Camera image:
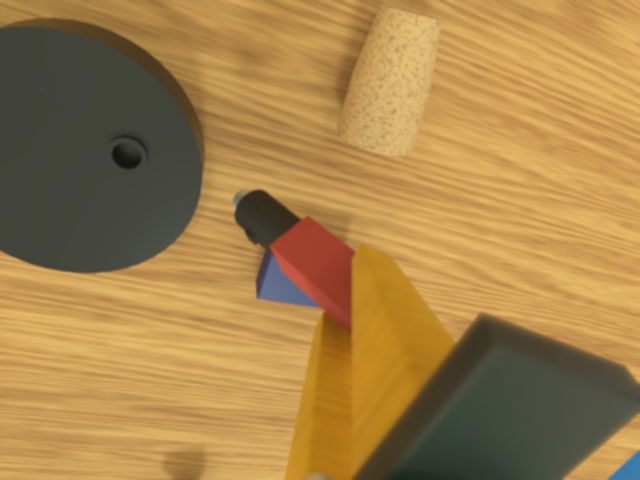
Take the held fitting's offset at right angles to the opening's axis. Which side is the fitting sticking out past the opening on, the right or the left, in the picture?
right
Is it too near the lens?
No
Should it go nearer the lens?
Yes
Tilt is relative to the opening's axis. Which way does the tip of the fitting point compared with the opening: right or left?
Left
